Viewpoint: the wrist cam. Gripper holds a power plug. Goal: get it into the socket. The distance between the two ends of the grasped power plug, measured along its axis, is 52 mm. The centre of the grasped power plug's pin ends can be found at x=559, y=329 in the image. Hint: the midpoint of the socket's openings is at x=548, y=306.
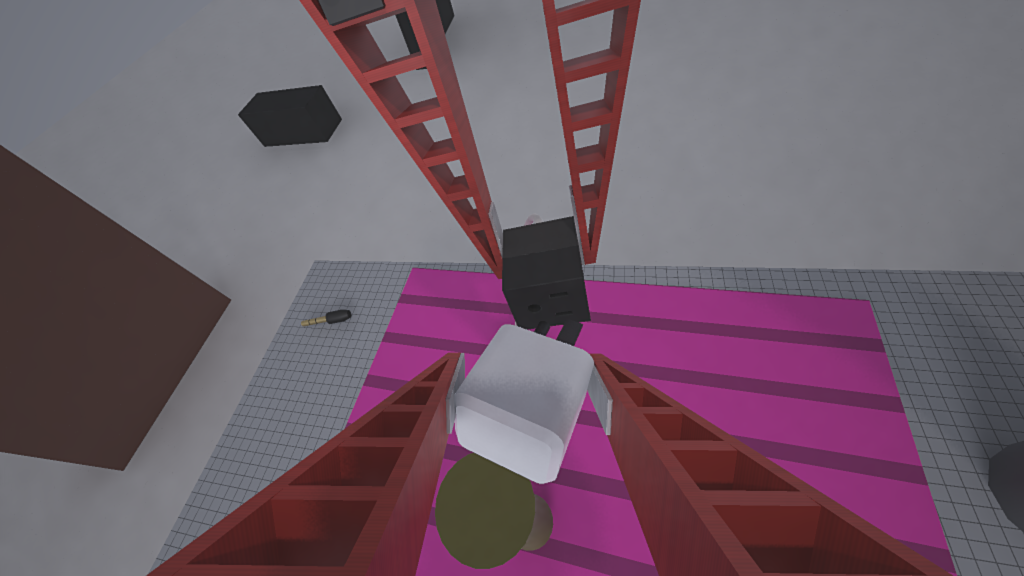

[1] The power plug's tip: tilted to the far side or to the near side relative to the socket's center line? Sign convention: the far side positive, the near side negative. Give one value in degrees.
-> 16
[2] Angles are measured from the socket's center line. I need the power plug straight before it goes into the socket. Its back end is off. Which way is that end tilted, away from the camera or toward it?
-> Toward the camera.
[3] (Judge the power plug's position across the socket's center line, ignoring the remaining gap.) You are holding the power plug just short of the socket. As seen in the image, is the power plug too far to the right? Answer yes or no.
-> Yes
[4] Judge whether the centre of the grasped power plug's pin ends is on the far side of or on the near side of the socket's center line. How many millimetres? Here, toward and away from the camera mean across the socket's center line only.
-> Near side, 1.8 mm
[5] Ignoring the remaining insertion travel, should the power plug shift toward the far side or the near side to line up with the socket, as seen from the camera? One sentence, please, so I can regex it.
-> It should shift toward the far side.
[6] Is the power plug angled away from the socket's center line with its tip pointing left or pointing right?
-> Right
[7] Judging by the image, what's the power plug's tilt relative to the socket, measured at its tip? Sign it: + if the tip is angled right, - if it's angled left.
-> 22°
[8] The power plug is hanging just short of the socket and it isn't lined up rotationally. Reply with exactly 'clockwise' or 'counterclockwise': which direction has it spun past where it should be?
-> clockwise
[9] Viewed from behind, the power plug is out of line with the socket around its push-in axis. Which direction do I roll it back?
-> Counterclockwise
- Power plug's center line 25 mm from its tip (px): x=535, y=377
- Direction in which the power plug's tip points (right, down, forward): [0.42, -0.55, 0.72]
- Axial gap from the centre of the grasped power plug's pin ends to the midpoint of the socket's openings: 12.7 mm
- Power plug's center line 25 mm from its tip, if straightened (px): x=565, y=392
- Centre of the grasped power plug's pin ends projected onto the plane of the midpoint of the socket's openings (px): x=556, y=303
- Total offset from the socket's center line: 3.8 mm
